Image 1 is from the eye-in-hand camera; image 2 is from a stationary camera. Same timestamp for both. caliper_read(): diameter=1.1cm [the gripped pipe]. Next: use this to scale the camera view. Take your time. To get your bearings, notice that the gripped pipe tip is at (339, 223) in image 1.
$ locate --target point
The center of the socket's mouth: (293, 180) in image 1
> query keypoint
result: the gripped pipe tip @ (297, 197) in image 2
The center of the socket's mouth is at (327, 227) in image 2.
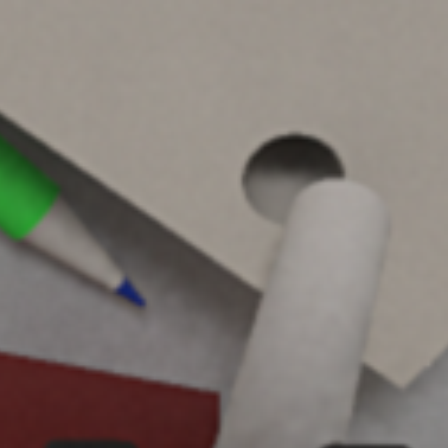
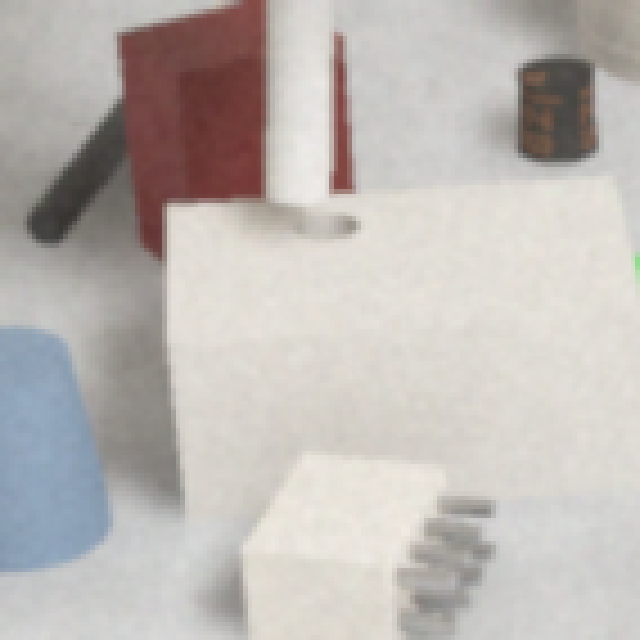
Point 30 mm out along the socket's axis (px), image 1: (302, 330)
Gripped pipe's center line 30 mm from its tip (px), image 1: (291, 404)
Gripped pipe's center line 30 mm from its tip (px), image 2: (300, 19)
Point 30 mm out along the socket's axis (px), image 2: (314, 62)
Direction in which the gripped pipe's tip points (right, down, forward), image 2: [-0.05, 0.89, 0.45]
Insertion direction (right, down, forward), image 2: [0.03, 0.79, 0.62]
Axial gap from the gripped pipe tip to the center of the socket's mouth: 6.7 mm
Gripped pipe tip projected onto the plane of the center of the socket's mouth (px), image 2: (300, 233)
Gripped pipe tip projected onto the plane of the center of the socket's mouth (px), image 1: (336, 193)
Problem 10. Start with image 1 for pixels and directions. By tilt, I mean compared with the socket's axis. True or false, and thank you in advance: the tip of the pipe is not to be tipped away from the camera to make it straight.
False
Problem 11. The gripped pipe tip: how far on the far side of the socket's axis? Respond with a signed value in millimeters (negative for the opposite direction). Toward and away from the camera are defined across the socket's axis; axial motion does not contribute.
2.1
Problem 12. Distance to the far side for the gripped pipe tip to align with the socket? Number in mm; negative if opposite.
-2.1
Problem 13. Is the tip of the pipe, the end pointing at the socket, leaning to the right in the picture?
Yes
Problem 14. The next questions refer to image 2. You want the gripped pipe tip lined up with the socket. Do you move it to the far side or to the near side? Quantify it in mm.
Far side, 1.7 mm
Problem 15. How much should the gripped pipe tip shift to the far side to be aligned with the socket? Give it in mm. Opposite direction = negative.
1.7
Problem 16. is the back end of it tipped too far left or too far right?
right
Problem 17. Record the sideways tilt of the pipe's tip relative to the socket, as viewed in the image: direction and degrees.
Left, 6°
